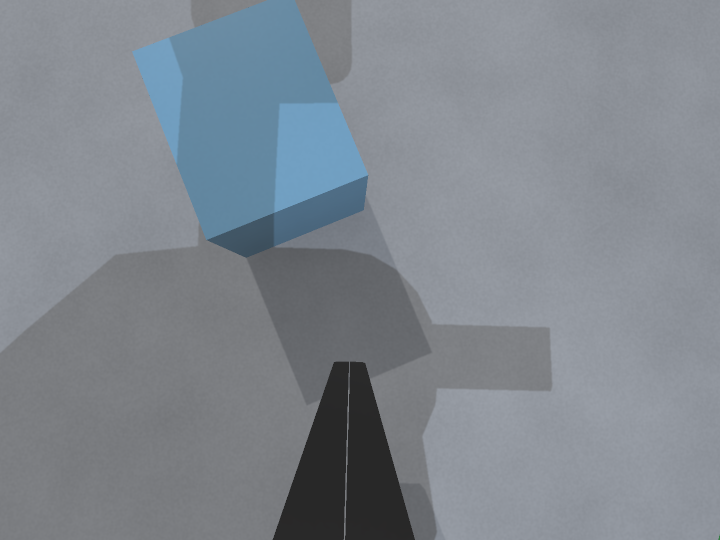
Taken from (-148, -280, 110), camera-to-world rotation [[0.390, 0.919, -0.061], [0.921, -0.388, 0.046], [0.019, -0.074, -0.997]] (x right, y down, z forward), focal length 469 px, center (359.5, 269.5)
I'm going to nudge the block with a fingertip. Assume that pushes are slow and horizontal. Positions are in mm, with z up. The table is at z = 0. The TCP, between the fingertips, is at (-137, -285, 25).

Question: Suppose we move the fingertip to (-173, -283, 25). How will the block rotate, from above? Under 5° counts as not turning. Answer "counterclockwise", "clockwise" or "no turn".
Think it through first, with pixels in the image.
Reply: The push goes from (349, 370) to (279, 186).
In the image, it goes mostly up.
The center of mass is at (265, 143). Projected to the push's height, it's at (255, 124).
The push's line passes through the center of mass.
Pushing up, through the center of mass, slides it with almost no turn.
Answer: no turn

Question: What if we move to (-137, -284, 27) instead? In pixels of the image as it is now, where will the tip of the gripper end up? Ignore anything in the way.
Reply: (354, 369)

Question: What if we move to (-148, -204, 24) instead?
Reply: (713, 148)

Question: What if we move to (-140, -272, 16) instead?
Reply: (404, 327)

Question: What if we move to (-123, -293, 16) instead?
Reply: (340, 449)
